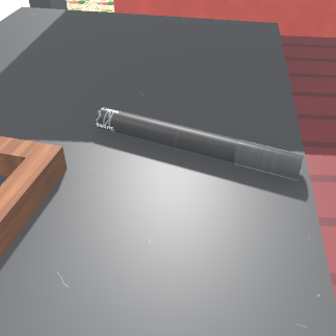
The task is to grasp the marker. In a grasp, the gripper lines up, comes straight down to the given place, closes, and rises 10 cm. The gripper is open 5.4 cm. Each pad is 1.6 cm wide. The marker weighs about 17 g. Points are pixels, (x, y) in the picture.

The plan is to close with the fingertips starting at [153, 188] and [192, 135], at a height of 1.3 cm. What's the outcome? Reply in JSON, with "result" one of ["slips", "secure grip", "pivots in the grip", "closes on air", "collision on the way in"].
{"result": "collision on the way in"}
